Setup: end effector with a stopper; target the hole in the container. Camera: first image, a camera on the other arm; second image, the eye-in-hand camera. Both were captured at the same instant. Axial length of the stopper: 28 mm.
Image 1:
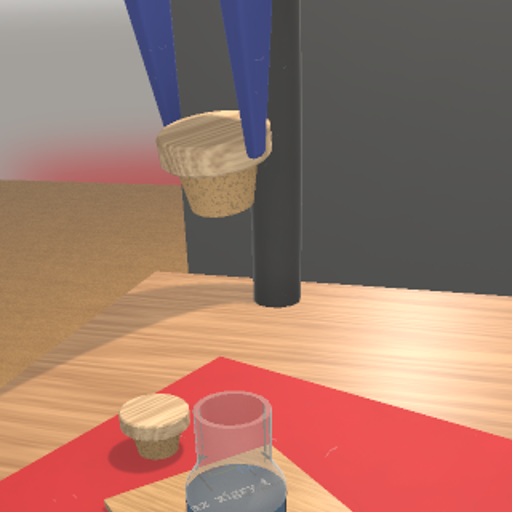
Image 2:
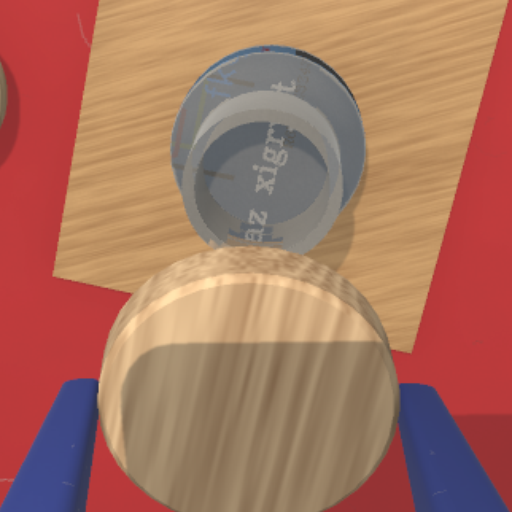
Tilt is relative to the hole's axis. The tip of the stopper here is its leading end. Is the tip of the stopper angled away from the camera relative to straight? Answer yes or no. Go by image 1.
yes
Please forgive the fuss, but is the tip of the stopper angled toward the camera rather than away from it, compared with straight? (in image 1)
No
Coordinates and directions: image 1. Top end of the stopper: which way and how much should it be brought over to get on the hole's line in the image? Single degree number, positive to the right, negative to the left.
5°
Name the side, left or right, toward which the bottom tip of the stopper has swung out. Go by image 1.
right
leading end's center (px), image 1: (222, 204)
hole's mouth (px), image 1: (232, 408)
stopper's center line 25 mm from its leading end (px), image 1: (213, 137)
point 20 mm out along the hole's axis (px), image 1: (230, 370)
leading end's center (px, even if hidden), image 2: (243, 316)
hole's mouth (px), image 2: (261, 188)
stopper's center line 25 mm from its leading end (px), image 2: (246, 399)
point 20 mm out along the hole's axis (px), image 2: (258, 209)
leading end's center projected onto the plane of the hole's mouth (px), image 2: (261, 189)
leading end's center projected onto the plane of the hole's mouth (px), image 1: (232, 408)
